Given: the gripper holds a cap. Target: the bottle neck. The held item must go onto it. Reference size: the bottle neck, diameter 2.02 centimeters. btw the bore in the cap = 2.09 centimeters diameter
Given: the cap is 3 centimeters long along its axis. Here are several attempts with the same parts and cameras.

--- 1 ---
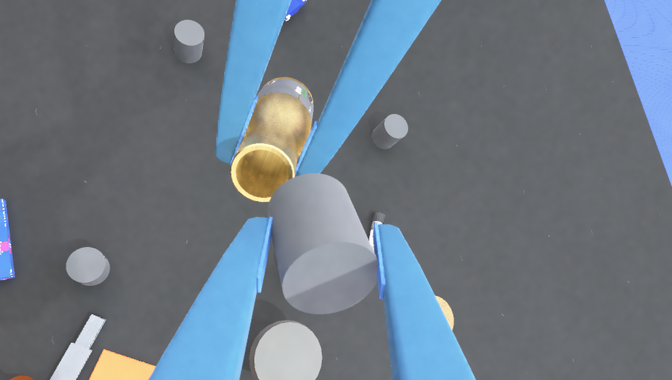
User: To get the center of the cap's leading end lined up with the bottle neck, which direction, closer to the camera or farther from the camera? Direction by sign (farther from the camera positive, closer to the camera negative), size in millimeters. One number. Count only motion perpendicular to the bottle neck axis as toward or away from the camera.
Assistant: -3.3

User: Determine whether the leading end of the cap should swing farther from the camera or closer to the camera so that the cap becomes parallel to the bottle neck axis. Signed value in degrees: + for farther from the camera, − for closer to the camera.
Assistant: 7

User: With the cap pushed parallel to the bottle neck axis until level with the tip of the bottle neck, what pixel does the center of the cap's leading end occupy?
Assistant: [310, 193]

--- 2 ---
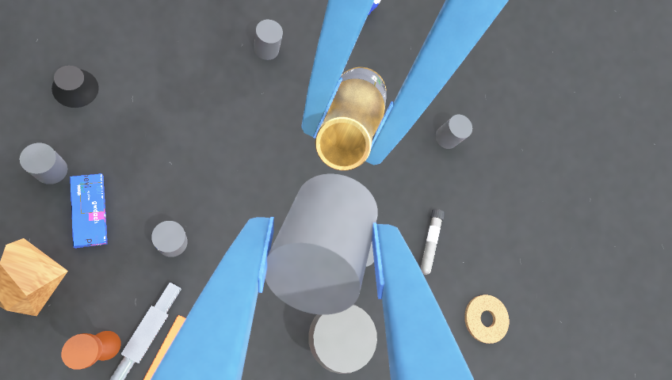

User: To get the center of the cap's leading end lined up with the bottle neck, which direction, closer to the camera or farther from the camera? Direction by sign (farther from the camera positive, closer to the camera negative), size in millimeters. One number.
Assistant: -8.0

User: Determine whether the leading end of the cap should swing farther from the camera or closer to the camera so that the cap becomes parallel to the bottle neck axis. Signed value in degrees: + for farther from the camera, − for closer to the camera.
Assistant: 12

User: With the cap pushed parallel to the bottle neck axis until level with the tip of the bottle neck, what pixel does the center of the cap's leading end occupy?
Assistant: [347, 168]

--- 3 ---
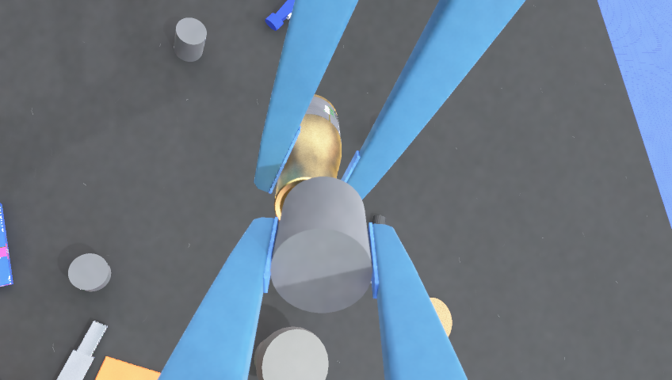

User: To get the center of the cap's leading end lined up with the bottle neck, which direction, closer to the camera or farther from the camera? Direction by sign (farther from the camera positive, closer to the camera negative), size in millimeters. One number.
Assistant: -0.6

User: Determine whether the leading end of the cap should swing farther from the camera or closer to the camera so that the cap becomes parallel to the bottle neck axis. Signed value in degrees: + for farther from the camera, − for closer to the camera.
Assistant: -2

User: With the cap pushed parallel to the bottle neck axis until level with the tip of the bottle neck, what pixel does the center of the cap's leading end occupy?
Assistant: [323, 208]

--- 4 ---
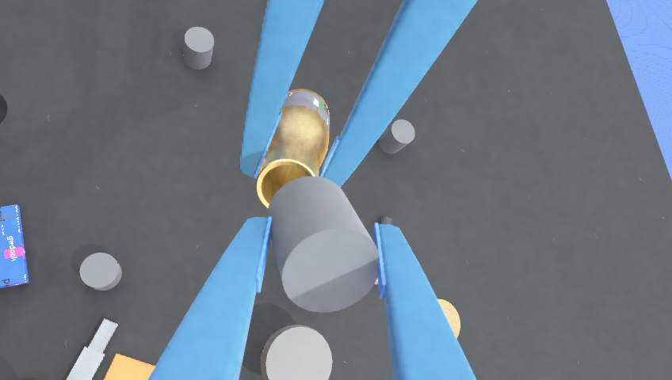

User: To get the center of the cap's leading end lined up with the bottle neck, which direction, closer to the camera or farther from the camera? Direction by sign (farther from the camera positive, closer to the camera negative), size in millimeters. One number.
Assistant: -1.6

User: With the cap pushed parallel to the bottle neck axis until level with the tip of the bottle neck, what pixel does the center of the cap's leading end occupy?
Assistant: [309, 196]

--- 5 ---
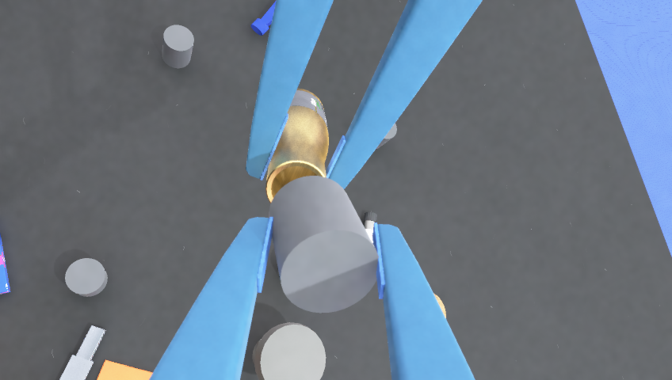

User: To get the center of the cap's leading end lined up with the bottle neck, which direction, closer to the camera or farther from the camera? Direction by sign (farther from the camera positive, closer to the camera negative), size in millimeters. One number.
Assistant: -1.7

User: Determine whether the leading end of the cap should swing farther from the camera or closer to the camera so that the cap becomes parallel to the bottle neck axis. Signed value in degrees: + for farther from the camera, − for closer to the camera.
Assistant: 1

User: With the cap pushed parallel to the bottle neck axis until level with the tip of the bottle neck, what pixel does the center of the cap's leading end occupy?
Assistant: [309, 194]

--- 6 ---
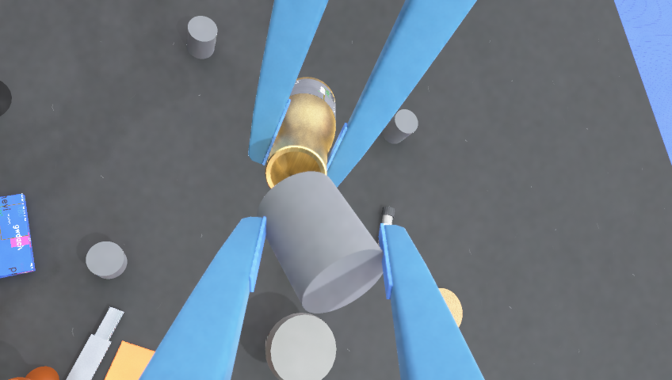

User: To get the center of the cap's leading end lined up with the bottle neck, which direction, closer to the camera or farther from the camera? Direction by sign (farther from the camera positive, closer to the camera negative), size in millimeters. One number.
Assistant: -1.7

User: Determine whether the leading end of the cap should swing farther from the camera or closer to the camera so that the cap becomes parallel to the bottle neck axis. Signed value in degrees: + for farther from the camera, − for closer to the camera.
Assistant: 16

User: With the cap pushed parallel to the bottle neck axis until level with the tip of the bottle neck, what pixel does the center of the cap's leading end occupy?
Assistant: [299, 180]

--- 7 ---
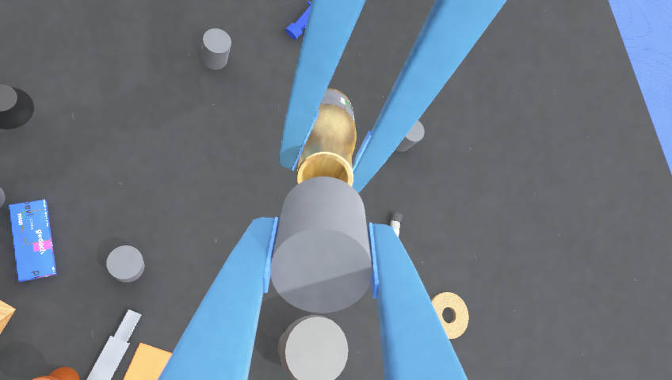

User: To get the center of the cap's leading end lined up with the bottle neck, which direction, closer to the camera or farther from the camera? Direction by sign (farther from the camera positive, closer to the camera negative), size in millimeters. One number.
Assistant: 0.0

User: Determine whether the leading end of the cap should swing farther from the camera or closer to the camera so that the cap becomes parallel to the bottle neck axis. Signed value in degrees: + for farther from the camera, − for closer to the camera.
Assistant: 0

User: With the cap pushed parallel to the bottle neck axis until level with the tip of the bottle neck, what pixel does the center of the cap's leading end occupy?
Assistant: [324, 179]
